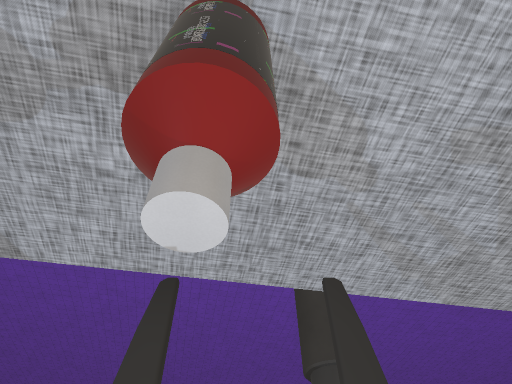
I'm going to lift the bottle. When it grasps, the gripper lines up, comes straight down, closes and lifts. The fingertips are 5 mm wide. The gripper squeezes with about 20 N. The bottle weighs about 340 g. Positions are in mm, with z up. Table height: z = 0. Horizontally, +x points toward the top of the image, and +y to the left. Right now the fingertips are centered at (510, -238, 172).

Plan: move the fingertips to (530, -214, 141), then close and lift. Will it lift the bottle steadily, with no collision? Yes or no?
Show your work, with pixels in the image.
Open fingertips: (122, 182) and (255, 183)
Their height above the table: 141 mm
Way in: clear.
The fingers overlap it by 26 mm from their tips.
Width at the pads: 27 mm
Once gripped, the pads press on it about 10° from head-on.
Weight: about 340 g
Center of mass: (212, 93), 4 mm horizontally from the middle of where it's gripped
The pads can hold that.
Answer: Yes
